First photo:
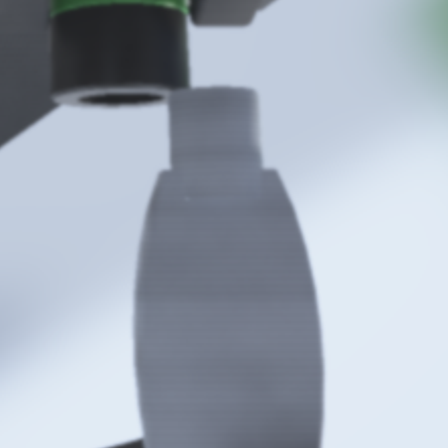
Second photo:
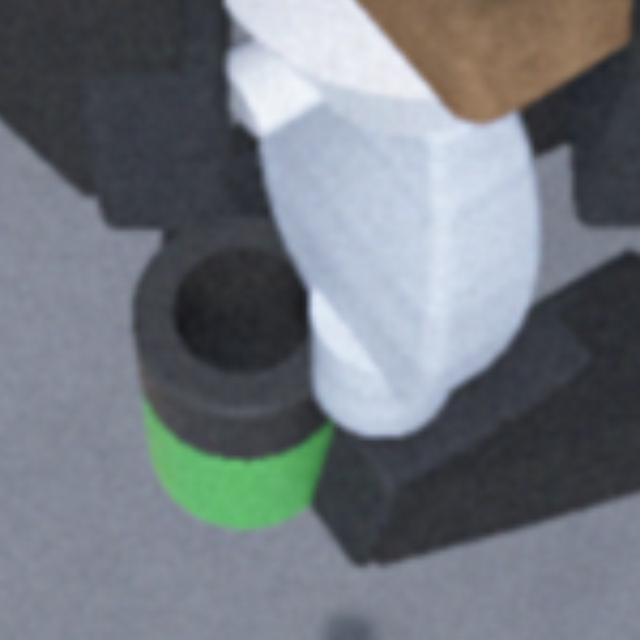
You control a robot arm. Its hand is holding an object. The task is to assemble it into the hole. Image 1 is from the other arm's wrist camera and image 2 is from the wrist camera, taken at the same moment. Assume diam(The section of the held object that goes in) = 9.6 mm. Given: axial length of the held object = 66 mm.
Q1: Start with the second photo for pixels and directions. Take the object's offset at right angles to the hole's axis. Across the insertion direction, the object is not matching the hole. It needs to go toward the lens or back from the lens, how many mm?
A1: Back from the lens, 4.4 mm.
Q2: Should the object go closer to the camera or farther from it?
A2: Farther
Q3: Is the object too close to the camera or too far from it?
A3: Too close
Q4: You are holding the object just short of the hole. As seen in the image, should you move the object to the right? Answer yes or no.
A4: No
